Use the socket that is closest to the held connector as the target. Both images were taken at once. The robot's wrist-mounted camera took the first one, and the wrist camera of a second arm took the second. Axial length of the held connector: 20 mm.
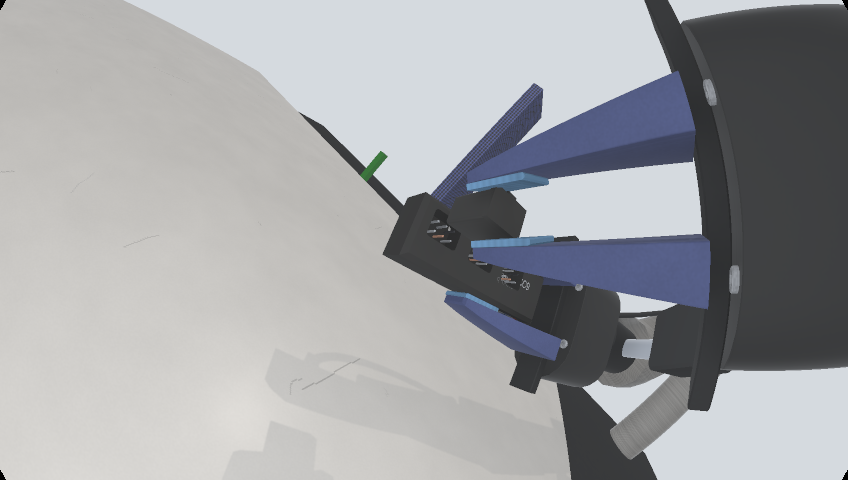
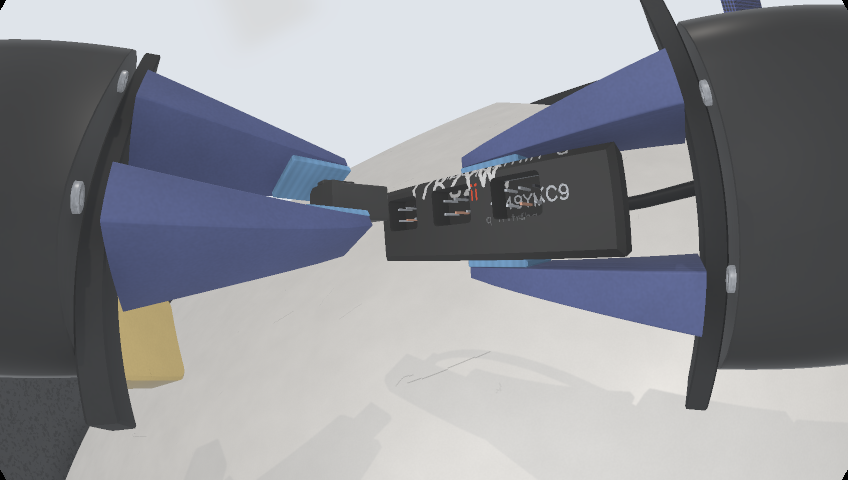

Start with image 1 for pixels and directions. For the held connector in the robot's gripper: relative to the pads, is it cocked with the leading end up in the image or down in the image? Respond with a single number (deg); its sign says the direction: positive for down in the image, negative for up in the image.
1
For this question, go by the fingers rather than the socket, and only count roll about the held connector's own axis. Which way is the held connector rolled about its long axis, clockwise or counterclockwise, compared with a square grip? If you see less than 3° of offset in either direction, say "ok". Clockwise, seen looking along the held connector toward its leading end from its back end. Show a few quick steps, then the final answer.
Across its leading end, its midline runs from (459, 232) to (469, 206)
Square in the fingers, that would run from (466, 234) to (463, 204)
So it's rolled about 32° clockwise
=> clockwise
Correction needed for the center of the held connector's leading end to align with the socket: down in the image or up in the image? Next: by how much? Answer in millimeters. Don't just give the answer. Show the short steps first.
Leading end at (464, 219), socket at (445, 230)
Gap along the axis ≈ 10.7 mm
Pushed straight in, it lands at (446, 221)
Its miss has a component of 8.0 px up in the image
Scale that way ≈ 2.62 px/mm
Offset = 8.0 / 2.62 = 3.1 mm
=> down, 3.1 mm
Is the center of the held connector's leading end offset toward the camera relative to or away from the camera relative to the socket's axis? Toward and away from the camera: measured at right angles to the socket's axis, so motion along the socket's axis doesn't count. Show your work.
Image 1: leading end at (464, 219), socket at (445, 230)
Image 2: leading end at (375, 205), socket at (402, 214)
Let g be the gap along the axis, d the offset away from image 1's camera, and s the offset downward in image 1
s ≈ -3.1 mm
In image 1 it looks 7.1 mm out along the axis: 0.61 g + 0.79 d + 0.02 s = 7.1
In image 2 it looks 9.0 mm out along the axis: 0.75 g - 0.5 d - 0.43 s = 9.0
Solving: g = 10.7 mm, d = 0.8 mm
=> away
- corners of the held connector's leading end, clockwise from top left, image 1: (456, 195), (482, 216), (473, 242), (445, 222)
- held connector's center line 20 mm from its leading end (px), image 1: (507, 212)
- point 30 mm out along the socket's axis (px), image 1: (505, 224)
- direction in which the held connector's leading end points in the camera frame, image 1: [-0.55, 0.05, 0.84]
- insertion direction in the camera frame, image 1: [-0.55, 0.04, 0.84]
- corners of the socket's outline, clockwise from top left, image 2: (388, 201), (415, 195), (417, 228), (390, 231)
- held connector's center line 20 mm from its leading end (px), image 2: (321, 203)
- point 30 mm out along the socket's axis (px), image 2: (325, 214)
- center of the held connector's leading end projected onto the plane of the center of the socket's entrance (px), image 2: (399, 206)
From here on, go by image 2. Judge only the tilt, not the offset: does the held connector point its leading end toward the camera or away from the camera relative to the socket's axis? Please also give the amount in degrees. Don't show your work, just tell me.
0°
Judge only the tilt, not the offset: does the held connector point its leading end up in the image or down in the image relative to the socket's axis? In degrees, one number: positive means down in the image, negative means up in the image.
1
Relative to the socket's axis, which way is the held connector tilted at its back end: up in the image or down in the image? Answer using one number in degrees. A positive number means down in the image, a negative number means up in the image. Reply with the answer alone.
-1
